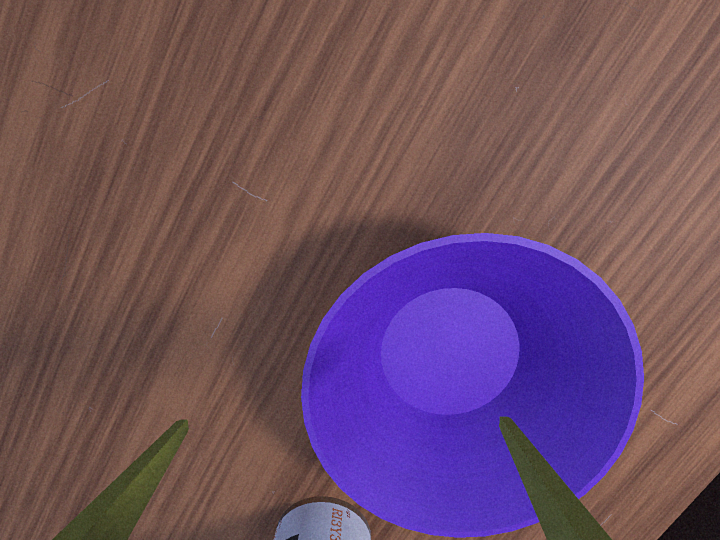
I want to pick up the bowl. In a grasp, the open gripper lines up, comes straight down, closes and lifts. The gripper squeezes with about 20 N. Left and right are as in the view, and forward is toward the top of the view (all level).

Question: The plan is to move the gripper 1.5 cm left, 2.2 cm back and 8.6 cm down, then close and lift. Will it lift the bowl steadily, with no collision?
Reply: No
